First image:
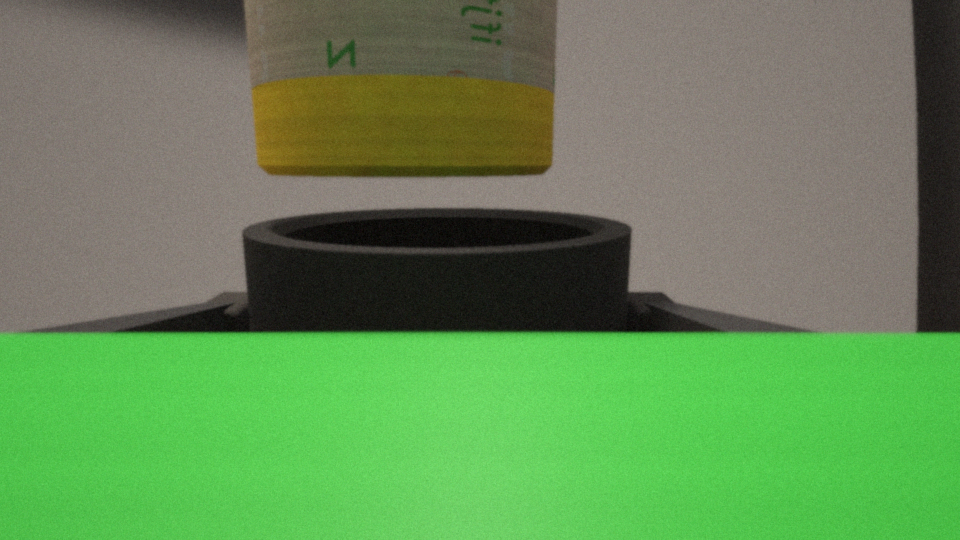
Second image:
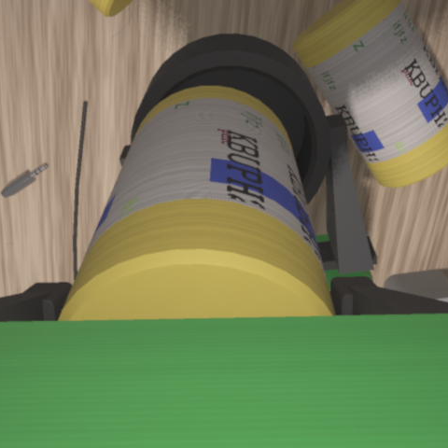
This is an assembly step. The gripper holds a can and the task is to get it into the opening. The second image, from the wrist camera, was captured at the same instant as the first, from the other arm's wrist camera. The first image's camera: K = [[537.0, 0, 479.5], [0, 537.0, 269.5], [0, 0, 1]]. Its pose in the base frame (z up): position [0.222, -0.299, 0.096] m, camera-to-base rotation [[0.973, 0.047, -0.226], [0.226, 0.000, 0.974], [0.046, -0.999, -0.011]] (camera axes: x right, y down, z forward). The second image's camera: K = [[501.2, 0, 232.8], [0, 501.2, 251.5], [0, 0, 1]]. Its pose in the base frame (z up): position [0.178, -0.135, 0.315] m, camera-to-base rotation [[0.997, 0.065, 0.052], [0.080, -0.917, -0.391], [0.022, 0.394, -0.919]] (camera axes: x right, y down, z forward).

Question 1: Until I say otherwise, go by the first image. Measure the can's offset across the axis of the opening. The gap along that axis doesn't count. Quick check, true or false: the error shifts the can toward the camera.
False
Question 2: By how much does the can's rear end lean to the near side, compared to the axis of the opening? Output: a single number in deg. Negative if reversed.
0.0
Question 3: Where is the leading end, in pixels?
[410, 173]
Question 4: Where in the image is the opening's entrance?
[441, 223]
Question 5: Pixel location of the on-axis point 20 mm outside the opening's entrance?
[440, 133]
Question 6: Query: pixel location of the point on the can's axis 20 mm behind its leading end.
[408, 81]
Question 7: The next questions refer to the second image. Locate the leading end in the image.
[212, 165]
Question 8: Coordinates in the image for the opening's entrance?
[230, 155]
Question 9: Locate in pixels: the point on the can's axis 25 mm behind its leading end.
[210, 194]
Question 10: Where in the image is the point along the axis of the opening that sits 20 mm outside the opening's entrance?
[230, 175]
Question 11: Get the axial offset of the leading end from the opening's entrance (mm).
11.1
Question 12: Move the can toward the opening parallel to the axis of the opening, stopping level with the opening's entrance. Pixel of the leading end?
[213, 154]
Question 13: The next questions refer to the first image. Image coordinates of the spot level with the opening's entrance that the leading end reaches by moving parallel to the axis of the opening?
[411, 222]
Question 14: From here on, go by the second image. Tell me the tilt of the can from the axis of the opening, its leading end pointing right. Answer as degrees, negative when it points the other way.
0.0
